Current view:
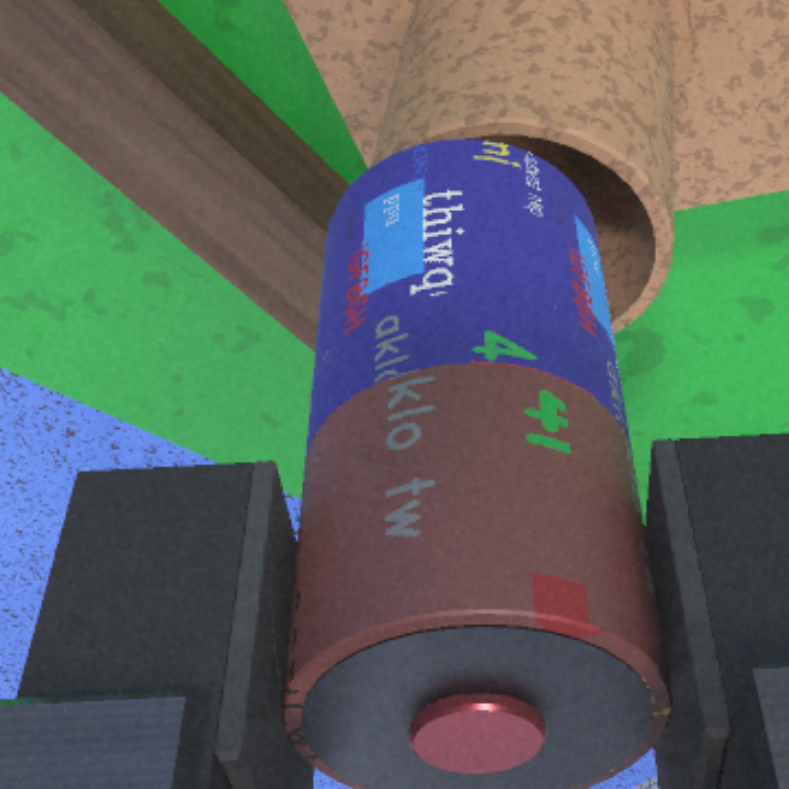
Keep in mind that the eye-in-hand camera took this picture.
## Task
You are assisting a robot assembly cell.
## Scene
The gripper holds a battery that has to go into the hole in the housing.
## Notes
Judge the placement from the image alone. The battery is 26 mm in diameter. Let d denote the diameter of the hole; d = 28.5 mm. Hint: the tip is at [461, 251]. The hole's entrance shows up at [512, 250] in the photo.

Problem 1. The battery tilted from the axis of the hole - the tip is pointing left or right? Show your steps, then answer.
Tip at [461, 251]
50 mm back along its center line: [477, 725]
If it were straight, that would be at [377, 743]
The difference has a component of 95.9 px right
At about 14.76 px/mm, that's 95.9 / 14.76 = 6.5 mm
Its rear end leans asin(6.5 / 50) = 7° that way, so its tip points left
Answer: left

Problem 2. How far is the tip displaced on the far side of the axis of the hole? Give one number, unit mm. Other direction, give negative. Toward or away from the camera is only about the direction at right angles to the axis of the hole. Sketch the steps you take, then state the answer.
Tip at [461, 251], hole at [512, 250]
Gap along the axis ≈ 4.9 mm
Pushed straight in, it lands at [467, 217]
Its miss has a component of 25.2 px to the near side
Scale that way ≈ 7.5 px/mm
Offset = 25.2 / 7.5 = 3.4 mm
Answer: -3.4

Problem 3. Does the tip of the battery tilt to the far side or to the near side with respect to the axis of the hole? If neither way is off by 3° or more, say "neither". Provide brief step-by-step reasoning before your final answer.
If it were straight, the battery would be seen about 43° from end-on
It's seen about 39° from end-on
Its rear end leans 43 - 39 = 4° to the near side, so its tip points to the far side
Answer: far side

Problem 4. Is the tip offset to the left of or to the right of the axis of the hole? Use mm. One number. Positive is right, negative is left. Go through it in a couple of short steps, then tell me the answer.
Tip at [461, 251], hole at [512, 250]
Gap along the axis ≈ 4.9 mm
Pushed straight in, it lands at [467, 217]
Its miss has a component of 49.7 px left
Scale that way ≈ 10.0 px/mm
Offset = 49.7 / 10.0 = 5.0 mm
Answer: -5.0
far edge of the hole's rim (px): [496, 344]
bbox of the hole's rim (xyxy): [373, 135, 655, 346]
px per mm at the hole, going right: 9.9
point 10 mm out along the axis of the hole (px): [503, 321]
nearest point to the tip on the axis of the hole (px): [508, 284]
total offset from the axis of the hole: 6.0 mm
